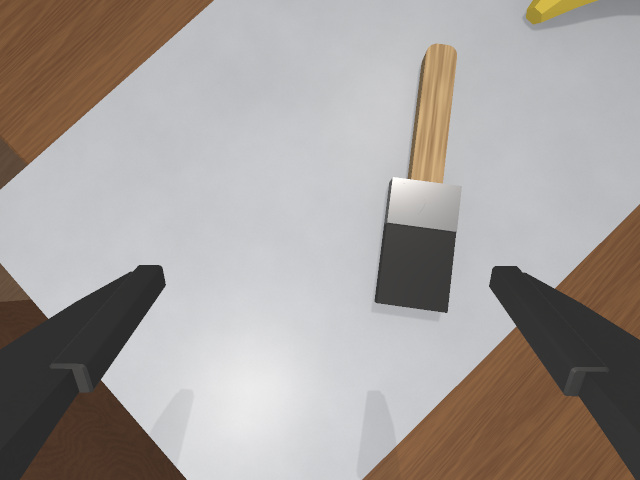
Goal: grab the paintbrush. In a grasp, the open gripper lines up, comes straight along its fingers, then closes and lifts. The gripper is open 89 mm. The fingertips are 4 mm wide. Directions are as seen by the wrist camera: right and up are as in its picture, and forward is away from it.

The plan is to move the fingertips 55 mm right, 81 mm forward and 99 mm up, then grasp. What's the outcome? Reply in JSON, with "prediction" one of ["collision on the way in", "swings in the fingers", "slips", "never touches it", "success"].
{"prediction": "never touches it"}

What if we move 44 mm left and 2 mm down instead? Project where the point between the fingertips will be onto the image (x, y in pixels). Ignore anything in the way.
[164, 281]

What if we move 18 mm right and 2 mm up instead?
[391, 270]
